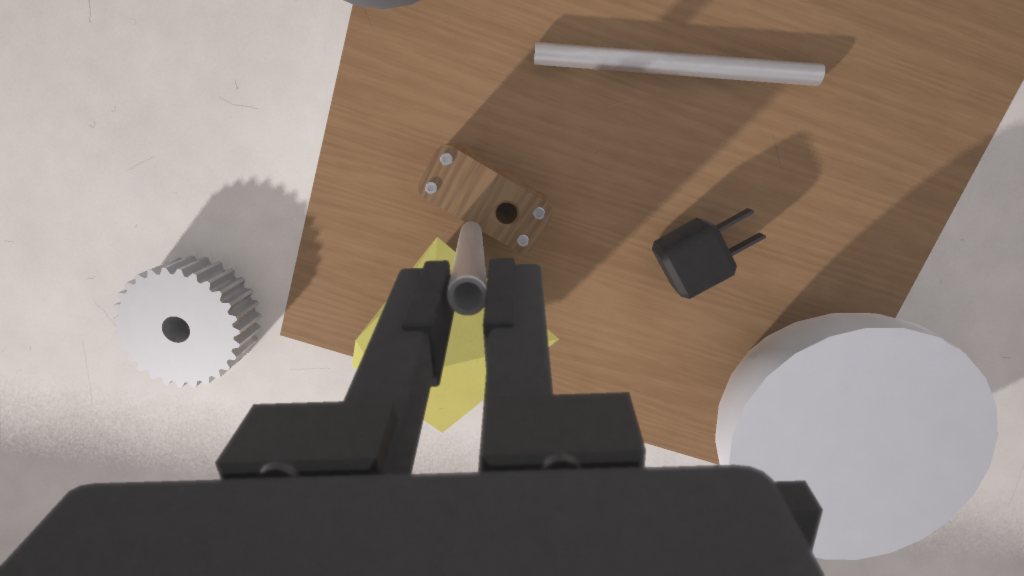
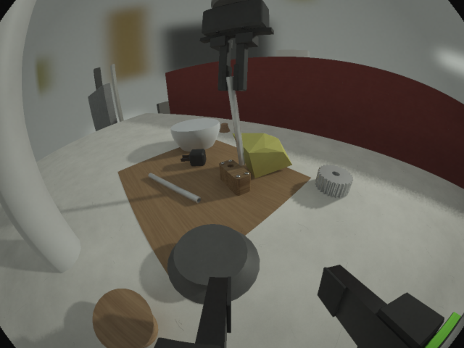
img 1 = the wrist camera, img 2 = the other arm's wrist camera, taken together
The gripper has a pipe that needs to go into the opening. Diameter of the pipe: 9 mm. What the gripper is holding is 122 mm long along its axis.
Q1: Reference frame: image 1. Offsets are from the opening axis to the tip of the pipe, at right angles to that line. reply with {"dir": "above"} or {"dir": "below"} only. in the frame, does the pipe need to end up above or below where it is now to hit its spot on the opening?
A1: {"dir": "above"}
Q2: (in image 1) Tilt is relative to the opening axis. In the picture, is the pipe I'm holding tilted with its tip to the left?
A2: Yes
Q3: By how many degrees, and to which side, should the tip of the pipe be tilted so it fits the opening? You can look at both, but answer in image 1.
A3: 4° to the right
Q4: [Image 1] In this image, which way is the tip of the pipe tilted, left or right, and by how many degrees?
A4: Left, 4 degrees
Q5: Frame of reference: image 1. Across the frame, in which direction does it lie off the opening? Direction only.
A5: left
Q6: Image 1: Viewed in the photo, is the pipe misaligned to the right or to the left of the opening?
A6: Left
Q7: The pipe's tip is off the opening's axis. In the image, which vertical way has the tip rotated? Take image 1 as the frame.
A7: Down
